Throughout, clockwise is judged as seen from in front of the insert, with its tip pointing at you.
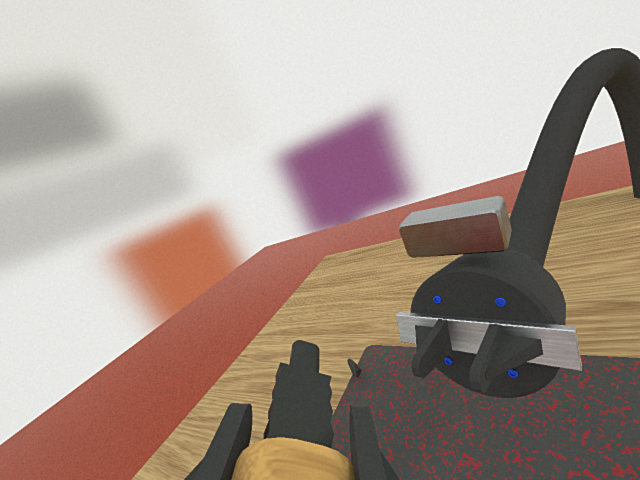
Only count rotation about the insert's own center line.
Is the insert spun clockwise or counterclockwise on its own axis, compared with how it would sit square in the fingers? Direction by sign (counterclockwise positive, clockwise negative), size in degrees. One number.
19

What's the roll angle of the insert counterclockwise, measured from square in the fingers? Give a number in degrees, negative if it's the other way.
19
